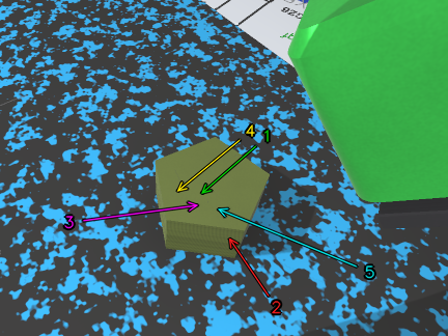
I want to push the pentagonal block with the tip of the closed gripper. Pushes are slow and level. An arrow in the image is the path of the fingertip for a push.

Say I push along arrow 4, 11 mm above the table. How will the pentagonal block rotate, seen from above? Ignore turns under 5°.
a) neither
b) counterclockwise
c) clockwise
b
